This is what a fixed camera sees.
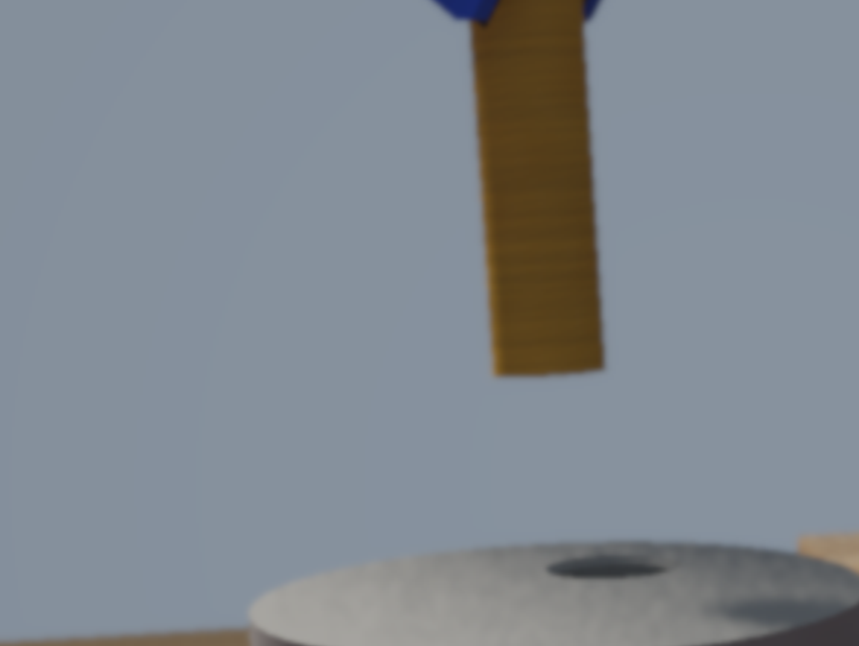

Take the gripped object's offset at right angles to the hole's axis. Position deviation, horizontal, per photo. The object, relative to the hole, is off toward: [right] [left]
Left

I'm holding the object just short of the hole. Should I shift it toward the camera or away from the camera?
I should shift it away from the camera.
